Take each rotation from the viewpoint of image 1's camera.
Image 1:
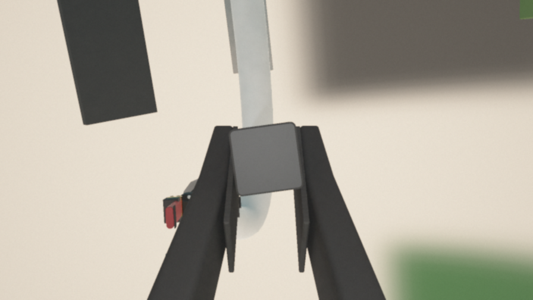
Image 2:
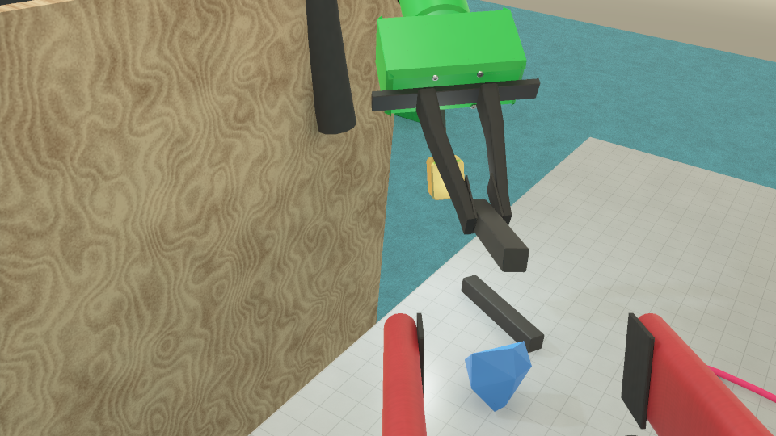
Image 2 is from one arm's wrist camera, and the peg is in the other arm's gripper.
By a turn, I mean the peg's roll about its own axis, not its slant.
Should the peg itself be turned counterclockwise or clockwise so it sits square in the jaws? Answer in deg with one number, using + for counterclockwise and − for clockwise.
-8

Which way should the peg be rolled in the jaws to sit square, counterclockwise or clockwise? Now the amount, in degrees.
Clockwise, 8 degrees

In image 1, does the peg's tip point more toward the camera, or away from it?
Away
